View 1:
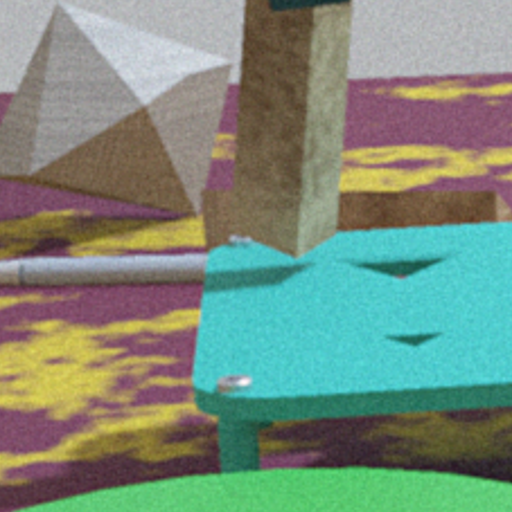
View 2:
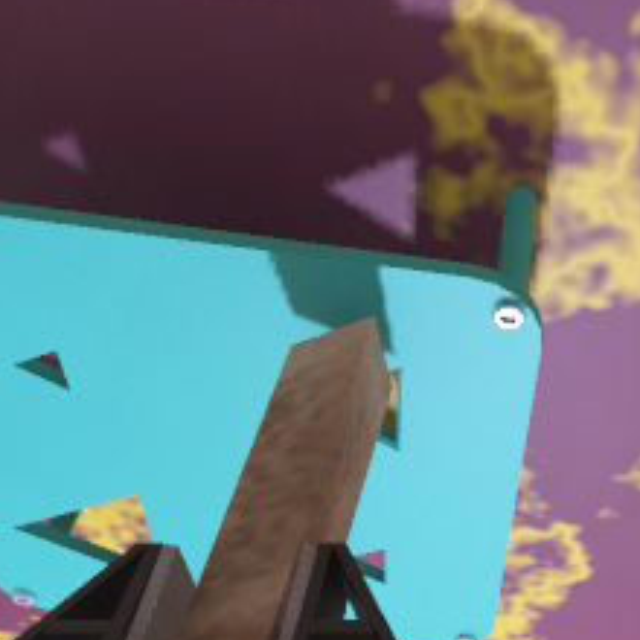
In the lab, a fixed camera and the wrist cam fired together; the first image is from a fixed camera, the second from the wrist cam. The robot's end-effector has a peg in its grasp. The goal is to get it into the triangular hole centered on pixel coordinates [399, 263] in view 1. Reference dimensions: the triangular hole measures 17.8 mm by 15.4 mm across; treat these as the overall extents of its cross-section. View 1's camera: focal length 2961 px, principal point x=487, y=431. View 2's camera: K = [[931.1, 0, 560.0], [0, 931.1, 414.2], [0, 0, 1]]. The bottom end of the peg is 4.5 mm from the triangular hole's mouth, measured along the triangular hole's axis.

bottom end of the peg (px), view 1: x=287, y=241
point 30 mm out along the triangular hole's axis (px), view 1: x=387, y=64
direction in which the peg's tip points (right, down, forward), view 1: [-0.09, 0.94, 0.32]
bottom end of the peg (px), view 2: x=352, y=350
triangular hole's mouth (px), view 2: x=364, y=406
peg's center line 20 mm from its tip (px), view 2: x=314, y=464
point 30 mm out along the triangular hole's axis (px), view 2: x=326, y=560
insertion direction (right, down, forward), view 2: [0.03, -0.72, 0.69]
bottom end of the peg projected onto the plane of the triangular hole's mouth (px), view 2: x=358, y=330
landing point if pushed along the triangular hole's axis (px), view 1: x=289, y=271

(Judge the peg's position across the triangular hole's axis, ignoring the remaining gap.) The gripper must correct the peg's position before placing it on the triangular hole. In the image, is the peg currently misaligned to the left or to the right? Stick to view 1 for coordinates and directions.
To the left

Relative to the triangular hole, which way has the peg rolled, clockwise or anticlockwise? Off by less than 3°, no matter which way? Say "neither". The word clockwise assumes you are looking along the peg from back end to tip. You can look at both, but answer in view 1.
anticlockwise

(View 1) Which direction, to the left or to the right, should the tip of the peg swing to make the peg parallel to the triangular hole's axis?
right

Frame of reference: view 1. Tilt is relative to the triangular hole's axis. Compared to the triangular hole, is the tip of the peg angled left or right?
Left.

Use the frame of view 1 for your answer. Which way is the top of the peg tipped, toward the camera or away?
toward

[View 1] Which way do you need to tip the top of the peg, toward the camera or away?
away

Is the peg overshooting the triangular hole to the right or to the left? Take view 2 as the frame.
left

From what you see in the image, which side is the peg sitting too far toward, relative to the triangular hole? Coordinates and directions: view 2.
The left
